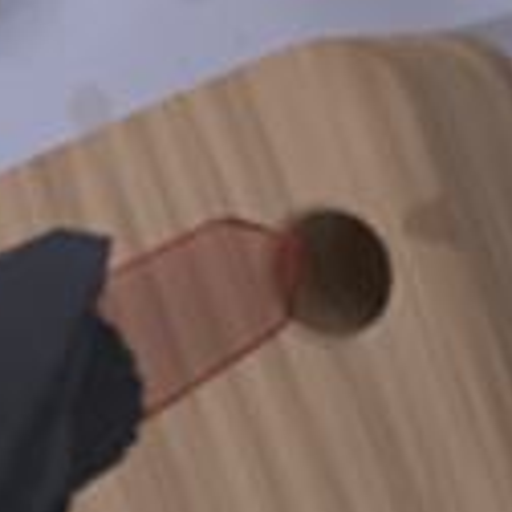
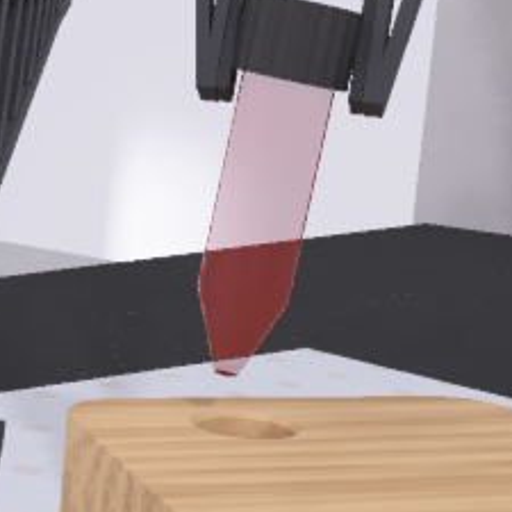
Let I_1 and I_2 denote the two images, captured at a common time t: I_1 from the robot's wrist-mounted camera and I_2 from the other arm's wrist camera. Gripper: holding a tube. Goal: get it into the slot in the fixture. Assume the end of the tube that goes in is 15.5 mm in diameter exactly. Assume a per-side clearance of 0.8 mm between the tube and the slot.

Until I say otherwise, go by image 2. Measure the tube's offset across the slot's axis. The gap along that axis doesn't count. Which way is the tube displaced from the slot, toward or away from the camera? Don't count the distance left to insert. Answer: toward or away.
toward
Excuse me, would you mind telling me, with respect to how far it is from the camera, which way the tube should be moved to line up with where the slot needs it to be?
Farther from the camera
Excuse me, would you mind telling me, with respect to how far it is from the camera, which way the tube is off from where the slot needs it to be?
Too near the camera
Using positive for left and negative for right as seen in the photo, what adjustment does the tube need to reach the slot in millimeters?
-4.3 mm
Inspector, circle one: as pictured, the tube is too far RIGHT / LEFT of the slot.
Left
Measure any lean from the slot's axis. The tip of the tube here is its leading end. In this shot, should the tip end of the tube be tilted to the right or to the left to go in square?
It should be tilted to the right.
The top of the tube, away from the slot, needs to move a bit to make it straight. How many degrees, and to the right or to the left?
7° to the left
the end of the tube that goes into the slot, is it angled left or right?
left
